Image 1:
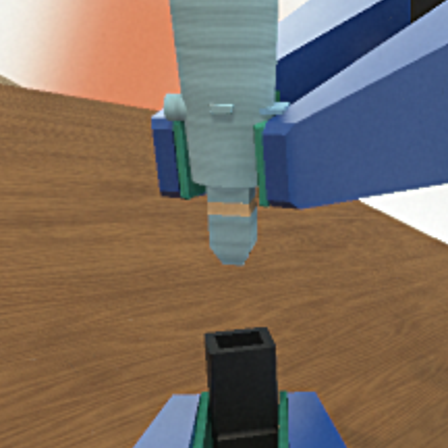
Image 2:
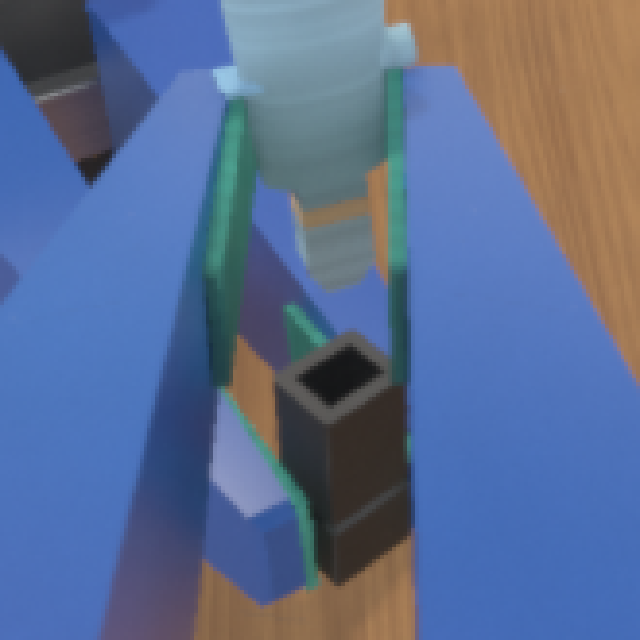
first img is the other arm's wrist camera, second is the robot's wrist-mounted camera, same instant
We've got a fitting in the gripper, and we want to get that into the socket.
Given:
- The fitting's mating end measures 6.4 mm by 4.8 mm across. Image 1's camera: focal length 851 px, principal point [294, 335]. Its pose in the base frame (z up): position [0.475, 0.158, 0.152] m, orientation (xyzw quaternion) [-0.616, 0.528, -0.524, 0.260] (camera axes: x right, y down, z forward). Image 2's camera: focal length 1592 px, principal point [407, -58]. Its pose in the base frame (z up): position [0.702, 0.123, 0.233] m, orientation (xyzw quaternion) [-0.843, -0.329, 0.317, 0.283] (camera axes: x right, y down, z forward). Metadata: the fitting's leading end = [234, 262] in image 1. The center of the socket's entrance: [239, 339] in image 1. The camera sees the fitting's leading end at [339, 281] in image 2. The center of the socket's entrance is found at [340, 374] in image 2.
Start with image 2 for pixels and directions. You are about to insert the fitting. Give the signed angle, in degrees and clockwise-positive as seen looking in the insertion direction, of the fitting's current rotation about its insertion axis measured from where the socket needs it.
+22.7°
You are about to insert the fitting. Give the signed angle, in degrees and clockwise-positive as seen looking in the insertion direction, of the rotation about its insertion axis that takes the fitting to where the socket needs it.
-22.7°
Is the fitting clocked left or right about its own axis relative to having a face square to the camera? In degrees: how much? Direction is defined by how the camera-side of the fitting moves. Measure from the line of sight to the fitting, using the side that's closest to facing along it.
12.1 degrees right
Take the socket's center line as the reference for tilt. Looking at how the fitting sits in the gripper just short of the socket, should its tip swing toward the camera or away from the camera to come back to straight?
Its tip should swing 3.7° away from the camera.
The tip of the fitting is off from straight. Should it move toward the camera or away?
away
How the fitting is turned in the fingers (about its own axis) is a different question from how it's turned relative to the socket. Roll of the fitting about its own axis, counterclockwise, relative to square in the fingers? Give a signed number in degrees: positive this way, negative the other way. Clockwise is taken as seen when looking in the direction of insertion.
+17.8
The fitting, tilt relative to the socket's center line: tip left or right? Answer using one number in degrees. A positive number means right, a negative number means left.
+3.2
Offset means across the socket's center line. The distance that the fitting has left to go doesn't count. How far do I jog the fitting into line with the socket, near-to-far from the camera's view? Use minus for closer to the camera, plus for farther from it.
+0.9 mm
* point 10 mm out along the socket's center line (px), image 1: [235, 280]
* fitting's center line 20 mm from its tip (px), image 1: [229, 133]
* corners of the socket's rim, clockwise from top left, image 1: [214, 335], [258, 331], [264, 343], [219, 349]
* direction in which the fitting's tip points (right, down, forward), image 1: [0.01, 0.89, 0.46]
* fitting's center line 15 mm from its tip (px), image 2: [323, 147]
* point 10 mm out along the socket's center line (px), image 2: [335, 297]
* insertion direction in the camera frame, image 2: [0.02, 0.88, 0.48]
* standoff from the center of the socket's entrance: 12.6 mm
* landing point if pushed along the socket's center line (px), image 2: [345, 381]
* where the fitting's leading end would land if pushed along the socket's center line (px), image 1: [239, 337]
